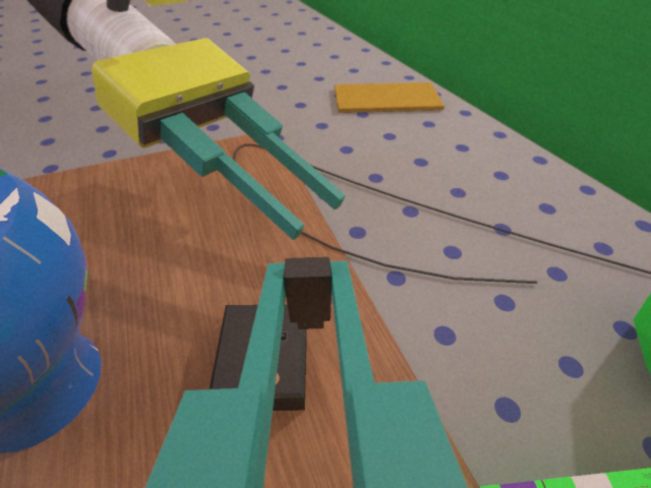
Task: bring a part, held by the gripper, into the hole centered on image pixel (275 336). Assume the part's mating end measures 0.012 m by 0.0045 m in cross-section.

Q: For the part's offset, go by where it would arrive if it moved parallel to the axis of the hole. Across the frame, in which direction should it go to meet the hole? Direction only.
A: left
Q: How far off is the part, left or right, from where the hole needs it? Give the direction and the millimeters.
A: 19 mm right
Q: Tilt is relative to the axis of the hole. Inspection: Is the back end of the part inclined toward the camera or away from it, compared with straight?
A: The back end is inclined 7° toward the camera.
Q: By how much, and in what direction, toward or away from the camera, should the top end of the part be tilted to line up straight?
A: 7° away from the camera
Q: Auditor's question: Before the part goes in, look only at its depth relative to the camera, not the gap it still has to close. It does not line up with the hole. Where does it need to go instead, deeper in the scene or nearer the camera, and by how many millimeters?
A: Deeper in the scene, 19 mm
